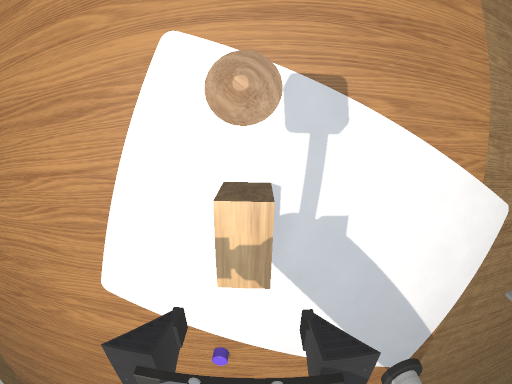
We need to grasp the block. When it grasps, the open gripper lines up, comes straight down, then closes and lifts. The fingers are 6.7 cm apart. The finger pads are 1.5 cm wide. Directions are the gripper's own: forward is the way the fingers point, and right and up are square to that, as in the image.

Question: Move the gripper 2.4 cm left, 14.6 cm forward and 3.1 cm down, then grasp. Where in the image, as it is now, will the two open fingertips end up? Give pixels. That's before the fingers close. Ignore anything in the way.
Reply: (200, 248) and (259, 249)

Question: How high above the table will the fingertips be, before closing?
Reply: 2.3 cm

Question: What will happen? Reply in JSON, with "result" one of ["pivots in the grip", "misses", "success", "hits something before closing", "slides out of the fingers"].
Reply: {"result": "hits something before closing"}

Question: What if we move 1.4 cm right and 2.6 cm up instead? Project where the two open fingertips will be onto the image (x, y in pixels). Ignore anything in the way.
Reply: (203, 284) and (329, 283)

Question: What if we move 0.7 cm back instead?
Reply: (183, 326) and (302, 328)
